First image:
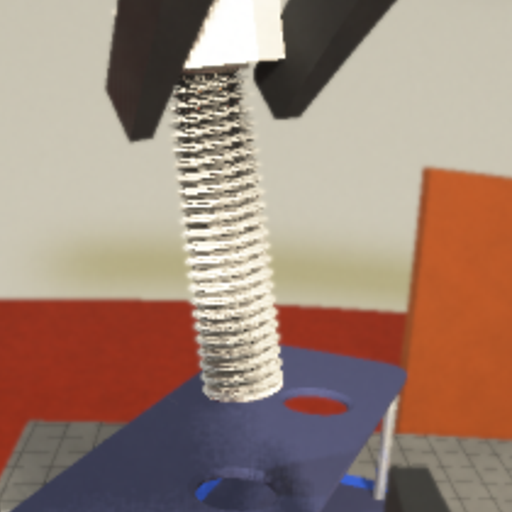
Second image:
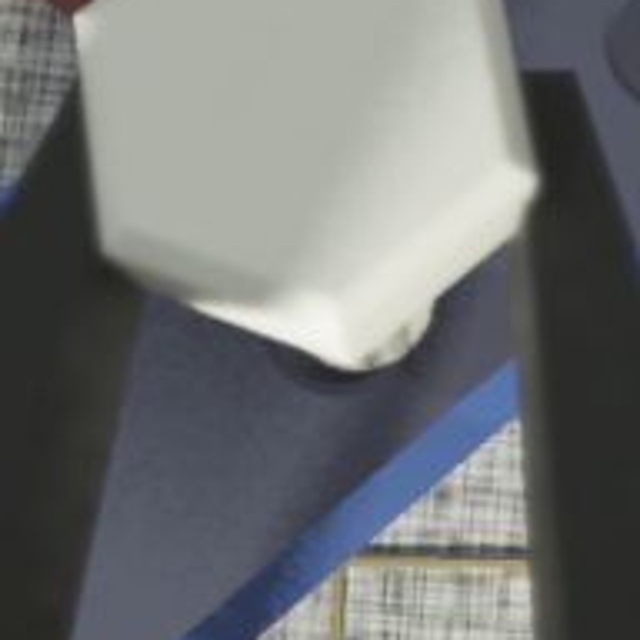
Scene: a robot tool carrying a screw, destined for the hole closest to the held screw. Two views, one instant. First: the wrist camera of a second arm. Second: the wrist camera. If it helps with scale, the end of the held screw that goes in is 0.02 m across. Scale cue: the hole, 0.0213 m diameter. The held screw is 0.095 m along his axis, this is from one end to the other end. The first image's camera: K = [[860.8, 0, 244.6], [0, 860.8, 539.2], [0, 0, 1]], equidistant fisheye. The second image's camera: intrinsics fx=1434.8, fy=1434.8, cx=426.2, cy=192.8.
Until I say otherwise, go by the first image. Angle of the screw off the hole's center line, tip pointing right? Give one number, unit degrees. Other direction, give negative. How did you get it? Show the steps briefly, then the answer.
Tip at (243, 388)
50 mm back along its center line: (219, 184)
If it were straight, that would be at (255, 182)
The difference has a component of 35.5 px left
At about 4.47 px/mm, that's 35.5 / 4.47 = 7.9 mm
Its rear end leans asin(7.9 / 50) = 9° that way, so its tip points right
Final answer: 9
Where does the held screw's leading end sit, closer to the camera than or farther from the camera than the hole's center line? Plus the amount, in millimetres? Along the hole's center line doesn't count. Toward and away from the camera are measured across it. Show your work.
Tip at (243, 388), hole at (236, 488)
Gap along the axis ≈ 27.3 mm
Pushed straight in, it lands at (238, 488)
Its miss has a component of 0.1 px closer to the camera
Scale that way ≈ 1.74 px/mm
Offset = 0.1 / 1.74 = 0.1 mm
Final answer: closer, 0.1 mm
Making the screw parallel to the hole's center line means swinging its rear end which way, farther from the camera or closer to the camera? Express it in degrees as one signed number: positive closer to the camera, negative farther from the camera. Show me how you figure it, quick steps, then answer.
If it were straight, the screw would be seen about 70° from end-on
It's seen about 69° from end-on
Its rear end leans 70 - 69 = 1° closer to the camera, so its tip points farther from the camera
Final answer: -1
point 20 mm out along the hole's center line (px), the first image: (240, 415)
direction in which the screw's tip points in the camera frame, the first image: [0.11, 0.85, 0.51]
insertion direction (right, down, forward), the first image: [-0.05, 0.87, 0.50]
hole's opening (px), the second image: (339, 314)
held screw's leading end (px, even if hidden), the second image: (359, 298)
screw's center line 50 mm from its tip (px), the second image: (337, 220)
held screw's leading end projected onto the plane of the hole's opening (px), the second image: (341, 315)
